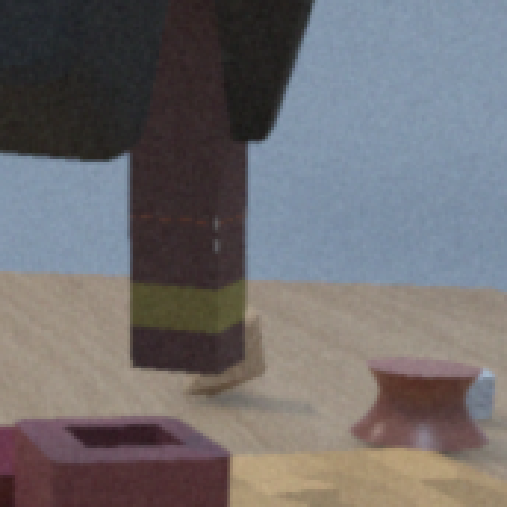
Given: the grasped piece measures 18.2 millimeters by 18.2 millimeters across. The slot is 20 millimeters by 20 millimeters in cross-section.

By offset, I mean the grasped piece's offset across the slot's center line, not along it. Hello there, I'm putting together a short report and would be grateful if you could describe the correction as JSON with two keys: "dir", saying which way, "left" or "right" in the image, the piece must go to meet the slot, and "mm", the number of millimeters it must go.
{"dir": "left", "mm": 13}
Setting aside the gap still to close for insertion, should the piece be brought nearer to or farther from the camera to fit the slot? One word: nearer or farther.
nearer
